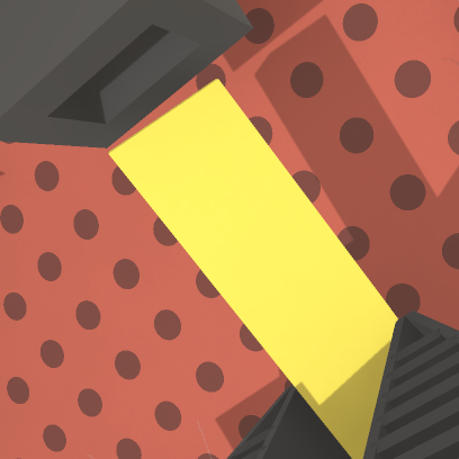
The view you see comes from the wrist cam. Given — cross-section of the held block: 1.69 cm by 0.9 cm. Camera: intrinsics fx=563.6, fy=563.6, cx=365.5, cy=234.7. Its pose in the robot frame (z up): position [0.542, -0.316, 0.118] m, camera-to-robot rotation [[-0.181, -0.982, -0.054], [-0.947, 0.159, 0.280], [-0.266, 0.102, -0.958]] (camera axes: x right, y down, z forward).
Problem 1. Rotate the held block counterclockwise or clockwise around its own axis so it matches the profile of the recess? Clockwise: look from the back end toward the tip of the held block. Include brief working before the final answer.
Across its tip, its midline runs from [115, 156] to [218, 85]
Matched to the recess, that would run from [126, 156] to [212, 82]
So it's rolled about 26° clockwise
Answer: counterclockwise
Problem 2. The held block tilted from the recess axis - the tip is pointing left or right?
left
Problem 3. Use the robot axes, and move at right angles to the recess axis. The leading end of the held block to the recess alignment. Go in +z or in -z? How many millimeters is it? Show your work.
Move right ≈ -1.8 mm, along [0.33, -0.82, -0.47]
Move away from the camera ≈ -7.2 mm, along [-0.18, 0.44, -0.88]
z: -1.8 × -0.47 + -7.2 × -0.88 = 7.2 mm
Answer: +z, 7.2 mm
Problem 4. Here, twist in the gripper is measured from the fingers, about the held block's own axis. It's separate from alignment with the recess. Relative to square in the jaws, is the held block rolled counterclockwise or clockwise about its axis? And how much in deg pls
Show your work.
Across its tip, its midline runs from [115, 156] to [218, 85]
Square in the fingers, that would run from [127, 155] to [211, 82]
So it's rolled about 28° clockwise
Answer: clockwise, 28 deg
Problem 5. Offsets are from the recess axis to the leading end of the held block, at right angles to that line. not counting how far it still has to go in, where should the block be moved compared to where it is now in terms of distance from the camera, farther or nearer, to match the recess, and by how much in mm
nearer, 7.2 mm
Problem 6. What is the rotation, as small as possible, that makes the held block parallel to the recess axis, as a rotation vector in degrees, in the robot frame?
[-4, 11, -2]
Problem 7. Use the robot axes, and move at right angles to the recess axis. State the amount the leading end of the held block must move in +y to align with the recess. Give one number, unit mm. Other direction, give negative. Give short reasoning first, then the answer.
Move right ≈ -1.8 mm, along [0.33, -0.82, -0.47]
Move away from the camera ≈ -7.2 mm, along [-0.18, 0.44, -0.88]
y: -1.8 × -0.82 + -7.2 × 0.44 = -1.7 mm
Answer: -1.7
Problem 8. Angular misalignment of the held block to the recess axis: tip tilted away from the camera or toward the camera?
toward
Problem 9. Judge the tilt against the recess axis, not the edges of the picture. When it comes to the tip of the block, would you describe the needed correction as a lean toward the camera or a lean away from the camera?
Away
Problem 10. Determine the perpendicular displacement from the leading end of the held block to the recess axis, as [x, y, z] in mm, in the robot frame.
[0.7, -1.7, 7.2]
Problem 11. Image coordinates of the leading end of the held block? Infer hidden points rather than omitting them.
[167, 120]
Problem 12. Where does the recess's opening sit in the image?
[126, 79]
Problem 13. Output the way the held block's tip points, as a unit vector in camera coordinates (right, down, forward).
[-0.59, -0.80, -0.14]
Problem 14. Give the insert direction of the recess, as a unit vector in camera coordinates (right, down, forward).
[-0.52, -0.85, 0.05]
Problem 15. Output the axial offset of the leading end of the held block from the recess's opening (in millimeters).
4.0 mm
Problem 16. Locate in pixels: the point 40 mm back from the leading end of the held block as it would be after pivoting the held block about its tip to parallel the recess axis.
[319, 373]
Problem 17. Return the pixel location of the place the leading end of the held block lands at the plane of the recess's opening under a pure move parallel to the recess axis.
[153, 95]
